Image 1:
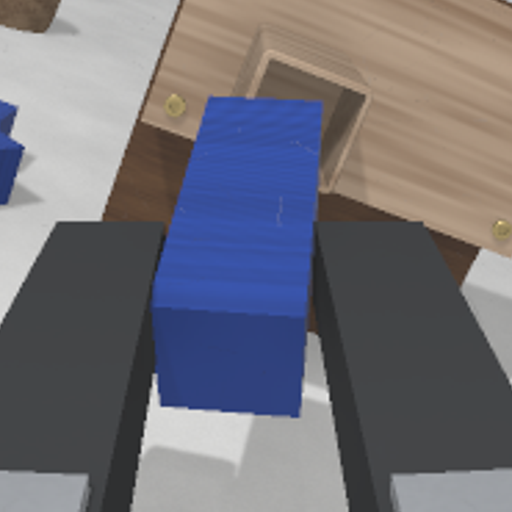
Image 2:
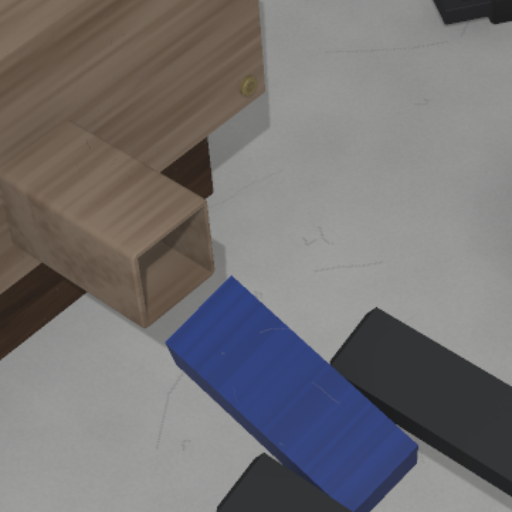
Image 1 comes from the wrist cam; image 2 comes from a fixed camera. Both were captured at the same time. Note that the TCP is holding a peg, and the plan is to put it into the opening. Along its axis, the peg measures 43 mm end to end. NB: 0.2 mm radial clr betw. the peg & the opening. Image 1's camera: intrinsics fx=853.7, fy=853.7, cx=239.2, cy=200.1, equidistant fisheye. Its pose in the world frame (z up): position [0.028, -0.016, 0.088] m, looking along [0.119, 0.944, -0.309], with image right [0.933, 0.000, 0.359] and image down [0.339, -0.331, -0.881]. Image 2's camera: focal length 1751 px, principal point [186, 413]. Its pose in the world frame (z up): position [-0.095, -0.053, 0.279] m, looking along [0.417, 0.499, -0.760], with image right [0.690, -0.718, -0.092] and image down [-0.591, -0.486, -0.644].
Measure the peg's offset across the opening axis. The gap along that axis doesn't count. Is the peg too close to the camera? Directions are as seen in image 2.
Yes.

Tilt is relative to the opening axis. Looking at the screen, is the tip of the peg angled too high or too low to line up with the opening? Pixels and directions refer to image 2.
Too high

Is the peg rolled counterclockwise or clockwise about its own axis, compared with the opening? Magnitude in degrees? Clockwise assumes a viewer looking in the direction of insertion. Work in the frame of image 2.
counterclockwise, 21°

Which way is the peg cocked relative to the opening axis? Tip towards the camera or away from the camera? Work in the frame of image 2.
towards

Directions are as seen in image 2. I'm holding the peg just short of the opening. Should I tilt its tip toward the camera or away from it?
Away from the camera.
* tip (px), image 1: [265, 146]
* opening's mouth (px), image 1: [299, 124]
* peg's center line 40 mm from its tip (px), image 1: [231, 344]
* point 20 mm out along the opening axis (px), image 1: [309, 160]
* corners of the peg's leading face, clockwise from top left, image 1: [208, 96], [322, 101], [318, 193], [212, 187]
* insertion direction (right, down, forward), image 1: [0.00, -0.33, 0.94]
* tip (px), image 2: [203, 321]
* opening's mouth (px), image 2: [175, 265]
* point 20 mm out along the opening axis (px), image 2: [259, 317]
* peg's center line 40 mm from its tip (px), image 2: [371, 476]
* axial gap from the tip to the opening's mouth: 11.4 mm
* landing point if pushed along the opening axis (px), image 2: [156, 291]
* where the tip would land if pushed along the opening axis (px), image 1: [263, 126]
